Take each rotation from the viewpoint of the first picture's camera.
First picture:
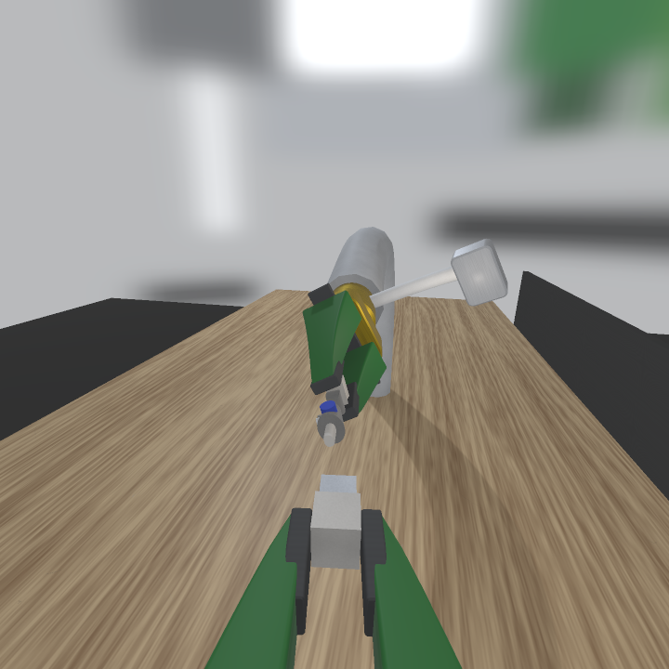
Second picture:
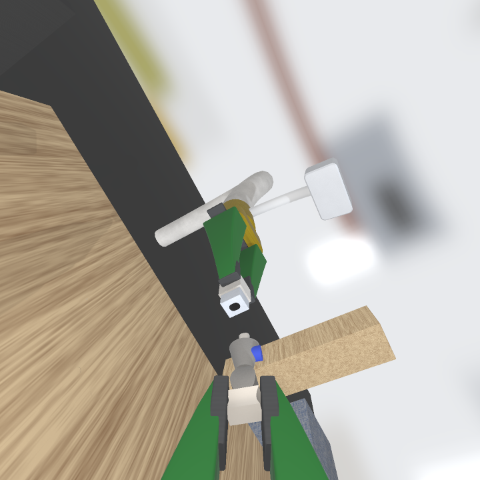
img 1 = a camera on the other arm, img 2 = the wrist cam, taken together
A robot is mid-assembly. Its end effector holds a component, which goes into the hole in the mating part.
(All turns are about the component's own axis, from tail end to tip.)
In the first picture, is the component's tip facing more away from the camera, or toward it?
toward

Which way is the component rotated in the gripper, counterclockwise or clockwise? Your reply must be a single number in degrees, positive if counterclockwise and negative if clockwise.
-13

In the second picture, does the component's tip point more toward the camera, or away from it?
away
